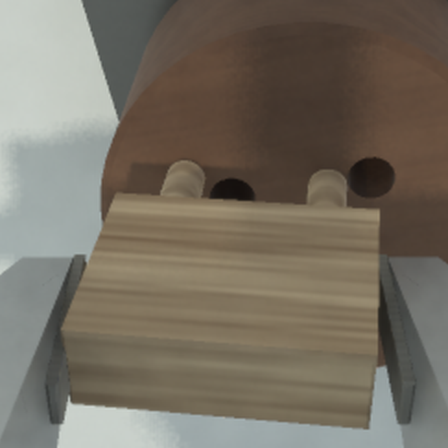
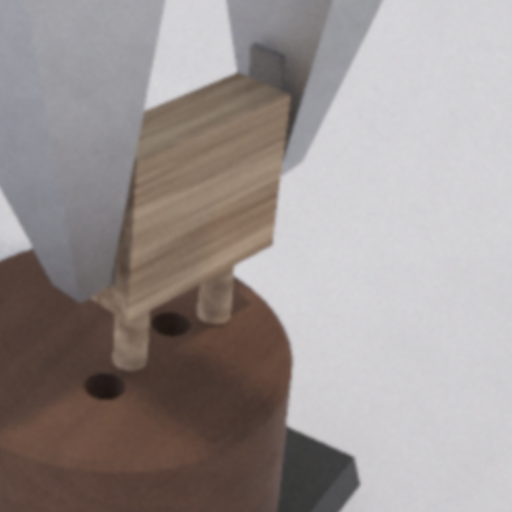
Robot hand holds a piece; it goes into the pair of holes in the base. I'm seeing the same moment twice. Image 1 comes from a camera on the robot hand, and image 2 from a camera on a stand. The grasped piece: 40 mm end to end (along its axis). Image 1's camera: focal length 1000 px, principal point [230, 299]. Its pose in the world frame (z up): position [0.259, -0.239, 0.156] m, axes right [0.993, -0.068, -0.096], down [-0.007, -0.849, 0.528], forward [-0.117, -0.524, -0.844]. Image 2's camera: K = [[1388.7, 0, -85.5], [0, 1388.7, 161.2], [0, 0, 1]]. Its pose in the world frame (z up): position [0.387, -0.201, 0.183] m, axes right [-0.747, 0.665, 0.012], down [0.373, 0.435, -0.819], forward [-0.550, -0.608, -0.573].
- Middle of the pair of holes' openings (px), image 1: [301, 188]
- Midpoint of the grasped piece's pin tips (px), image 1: [257, 179]
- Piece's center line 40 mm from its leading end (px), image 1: [216, 382]
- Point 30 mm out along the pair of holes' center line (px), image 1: [295, 327]
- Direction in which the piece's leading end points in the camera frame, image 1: [0.12, -0.61, 0.78]
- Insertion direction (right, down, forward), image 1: [0.08, -0.60, 0.80]
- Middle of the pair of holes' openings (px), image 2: [138, 354]
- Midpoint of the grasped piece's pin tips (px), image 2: [172, 339]
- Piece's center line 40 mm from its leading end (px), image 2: [189, 113]
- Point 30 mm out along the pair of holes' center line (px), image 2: [144, 193]
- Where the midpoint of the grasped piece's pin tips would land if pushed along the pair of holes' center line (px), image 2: [172, 343]
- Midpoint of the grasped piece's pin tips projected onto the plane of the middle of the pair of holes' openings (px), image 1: [257, 176]

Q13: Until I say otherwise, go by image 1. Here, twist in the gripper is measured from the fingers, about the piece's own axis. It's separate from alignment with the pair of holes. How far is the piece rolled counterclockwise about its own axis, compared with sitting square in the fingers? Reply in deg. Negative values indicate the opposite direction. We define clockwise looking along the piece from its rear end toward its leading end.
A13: 0

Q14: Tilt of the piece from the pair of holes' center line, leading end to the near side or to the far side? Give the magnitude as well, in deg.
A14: Near side, 1°

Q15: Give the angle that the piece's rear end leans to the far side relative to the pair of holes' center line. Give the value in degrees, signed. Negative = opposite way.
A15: 1

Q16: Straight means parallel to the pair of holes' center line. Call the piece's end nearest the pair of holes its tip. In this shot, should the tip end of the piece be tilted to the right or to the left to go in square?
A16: It should be tilted to the left.

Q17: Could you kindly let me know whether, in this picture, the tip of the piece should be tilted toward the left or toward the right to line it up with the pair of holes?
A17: The tip should be tilted toward the left.

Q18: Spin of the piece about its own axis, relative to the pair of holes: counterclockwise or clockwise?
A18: Clockwise

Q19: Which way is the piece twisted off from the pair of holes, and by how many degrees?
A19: Clockwise, 12°

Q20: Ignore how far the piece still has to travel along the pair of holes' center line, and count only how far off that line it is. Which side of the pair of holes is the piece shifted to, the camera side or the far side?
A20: The camera side, 1.3 mm.

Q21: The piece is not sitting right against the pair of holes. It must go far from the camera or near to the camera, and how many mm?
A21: Far from the camera, by 1.3 mm.

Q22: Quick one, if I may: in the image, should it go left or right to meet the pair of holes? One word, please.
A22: right
